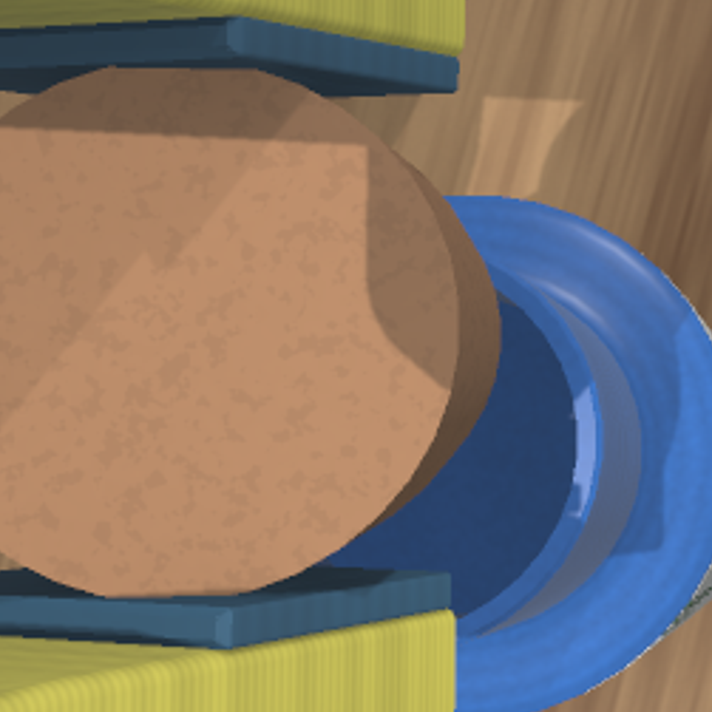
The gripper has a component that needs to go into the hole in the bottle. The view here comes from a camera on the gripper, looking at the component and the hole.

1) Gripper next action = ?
Swing the component's tail end 3.5° up in the image, pivoting on its leading end. Move the component 1 mm right and 6 mm down in the image. Then push it straight in.

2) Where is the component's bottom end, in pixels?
[322, 337]

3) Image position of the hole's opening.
[381, 445]

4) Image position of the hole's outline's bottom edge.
[373, 637]

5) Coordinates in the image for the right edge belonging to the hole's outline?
[577, 445]

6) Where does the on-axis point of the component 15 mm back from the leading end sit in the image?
[257, 333]

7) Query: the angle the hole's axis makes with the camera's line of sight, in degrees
11.2

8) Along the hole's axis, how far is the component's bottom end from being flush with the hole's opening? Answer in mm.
Unclear when looking along the axis: probably 8 to 24 mm. A look from the side would help.

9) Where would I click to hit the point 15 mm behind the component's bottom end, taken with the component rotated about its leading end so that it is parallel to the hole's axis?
[257, 316]

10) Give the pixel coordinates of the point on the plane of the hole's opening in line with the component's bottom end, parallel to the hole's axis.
[365, 351]
